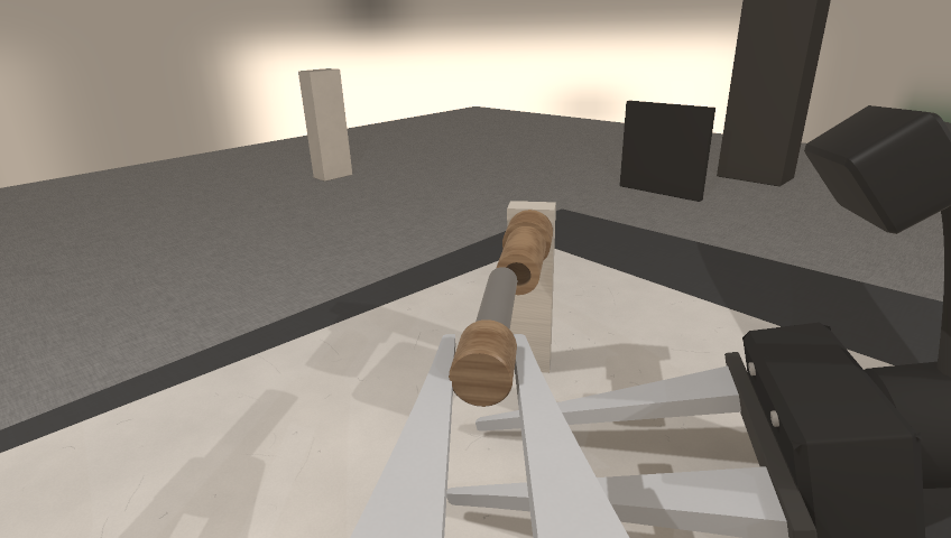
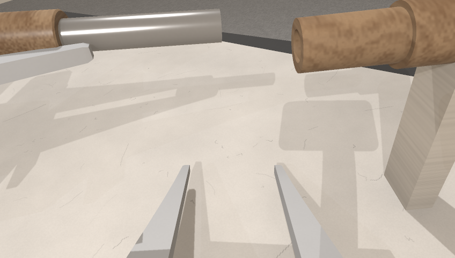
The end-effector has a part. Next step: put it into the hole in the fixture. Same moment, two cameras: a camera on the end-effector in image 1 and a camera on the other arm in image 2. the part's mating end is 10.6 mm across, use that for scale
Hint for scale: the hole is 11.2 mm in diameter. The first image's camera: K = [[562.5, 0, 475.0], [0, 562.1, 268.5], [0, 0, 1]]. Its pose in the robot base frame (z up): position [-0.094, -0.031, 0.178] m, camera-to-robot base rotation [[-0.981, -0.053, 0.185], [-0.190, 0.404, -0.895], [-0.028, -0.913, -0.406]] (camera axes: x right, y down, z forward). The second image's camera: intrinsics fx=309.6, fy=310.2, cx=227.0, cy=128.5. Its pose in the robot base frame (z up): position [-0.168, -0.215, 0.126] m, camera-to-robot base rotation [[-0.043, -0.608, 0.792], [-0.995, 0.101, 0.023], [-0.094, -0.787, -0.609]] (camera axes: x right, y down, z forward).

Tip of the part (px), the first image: (502, 280)
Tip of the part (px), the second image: (220, 25)
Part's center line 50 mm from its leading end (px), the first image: (488, 345)
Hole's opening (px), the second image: (296, 46)
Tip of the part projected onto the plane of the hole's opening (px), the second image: (296, 17)
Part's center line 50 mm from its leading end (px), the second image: (64, 36)
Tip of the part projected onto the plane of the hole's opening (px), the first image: (511, 254)
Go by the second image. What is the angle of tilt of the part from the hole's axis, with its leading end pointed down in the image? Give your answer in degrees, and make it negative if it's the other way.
2
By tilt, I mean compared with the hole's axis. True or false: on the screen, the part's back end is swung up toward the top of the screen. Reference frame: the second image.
True
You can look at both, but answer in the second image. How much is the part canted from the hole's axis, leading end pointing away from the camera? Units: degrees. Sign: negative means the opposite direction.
5
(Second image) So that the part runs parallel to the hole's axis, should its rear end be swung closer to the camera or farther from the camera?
Farther
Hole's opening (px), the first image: (517, 275)
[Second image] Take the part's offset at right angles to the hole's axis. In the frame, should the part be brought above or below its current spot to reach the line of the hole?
Below
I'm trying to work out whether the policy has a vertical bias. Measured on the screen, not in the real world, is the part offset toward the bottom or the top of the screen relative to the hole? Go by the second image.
Top
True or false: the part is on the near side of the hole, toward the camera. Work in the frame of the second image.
True
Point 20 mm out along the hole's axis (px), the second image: (238, 52)
